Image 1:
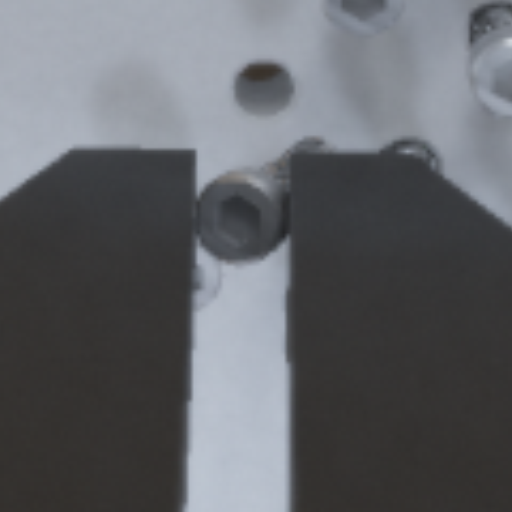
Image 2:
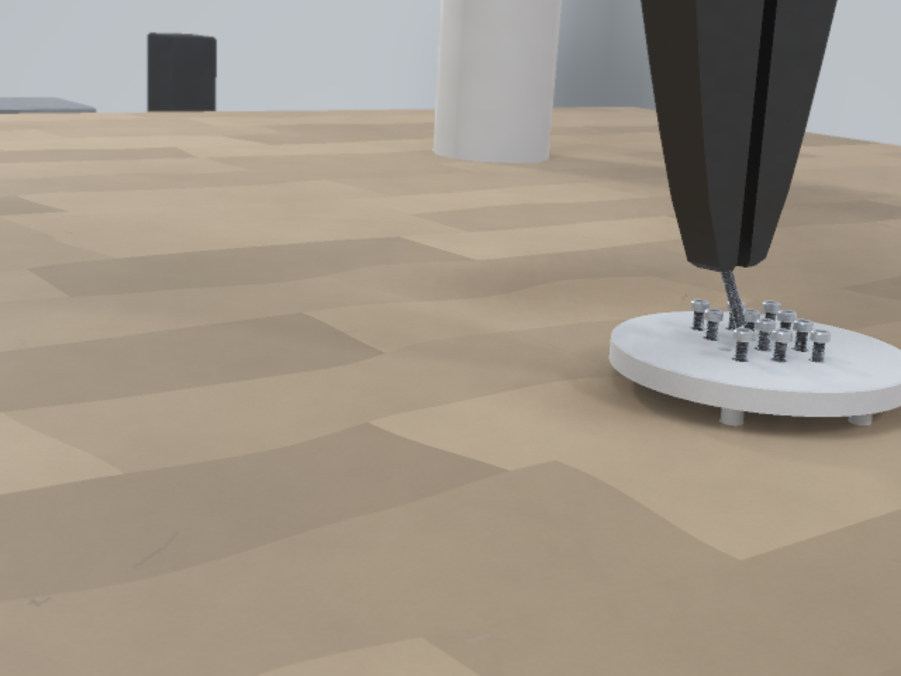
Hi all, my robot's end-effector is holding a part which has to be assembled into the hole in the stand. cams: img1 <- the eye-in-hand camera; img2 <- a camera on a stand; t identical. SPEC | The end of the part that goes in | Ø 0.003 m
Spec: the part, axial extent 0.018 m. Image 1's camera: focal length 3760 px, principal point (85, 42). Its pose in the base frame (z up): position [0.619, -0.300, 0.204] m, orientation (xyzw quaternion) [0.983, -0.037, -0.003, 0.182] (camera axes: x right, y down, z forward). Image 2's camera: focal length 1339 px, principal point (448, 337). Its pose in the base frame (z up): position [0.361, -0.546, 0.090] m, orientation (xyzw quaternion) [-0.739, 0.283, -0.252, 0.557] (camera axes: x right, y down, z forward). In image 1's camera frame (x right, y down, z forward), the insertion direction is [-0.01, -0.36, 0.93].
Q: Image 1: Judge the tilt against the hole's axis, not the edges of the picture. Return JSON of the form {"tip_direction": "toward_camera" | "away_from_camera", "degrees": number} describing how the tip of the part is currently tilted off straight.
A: {"tip_direction": "away_from_camera", "degrees": 16}

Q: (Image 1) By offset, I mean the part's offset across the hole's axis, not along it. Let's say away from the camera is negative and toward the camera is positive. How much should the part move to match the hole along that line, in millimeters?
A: +2.2 mm

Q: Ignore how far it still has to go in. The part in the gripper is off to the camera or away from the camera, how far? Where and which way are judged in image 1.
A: Away from the camera, 2.2 mm.

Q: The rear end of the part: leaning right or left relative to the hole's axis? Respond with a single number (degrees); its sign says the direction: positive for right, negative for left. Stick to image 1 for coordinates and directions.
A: -14

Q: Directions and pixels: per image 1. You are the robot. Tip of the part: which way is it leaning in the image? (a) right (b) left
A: a
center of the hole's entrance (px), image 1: (264, 91)
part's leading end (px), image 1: (315, 162)
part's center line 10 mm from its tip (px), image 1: (273, 193)
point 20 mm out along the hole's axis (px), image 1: (284, 238)
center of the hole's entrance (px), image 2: (725, 348)
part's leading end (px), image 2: (741, 325)
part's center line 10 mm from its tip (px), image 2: (730, 286)
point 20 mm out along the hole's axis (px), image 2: (734, 265)
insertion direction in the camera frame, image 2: [-0.06, 0.97, 0.25]
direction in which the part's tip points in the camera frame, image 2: [0.30, 0.92, 0.25]
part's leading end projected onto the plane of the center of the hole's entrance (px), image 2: (738, 349)
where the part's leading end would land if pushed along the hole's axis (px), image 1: (308, 122)

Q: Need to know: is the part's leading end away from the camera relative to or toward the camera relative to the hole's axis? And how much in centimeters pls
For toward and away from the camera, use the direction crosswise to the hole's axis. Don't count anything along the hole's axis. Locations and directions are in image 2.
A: 0.09 cm away

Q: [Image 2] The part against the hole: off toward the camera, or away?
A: away

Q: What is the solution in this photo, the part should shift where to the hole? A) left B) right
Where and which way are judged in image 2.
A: A

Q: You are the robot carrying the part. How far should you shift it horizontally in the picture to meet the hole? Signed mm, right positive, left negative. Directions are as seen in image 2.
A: -3.0 mm
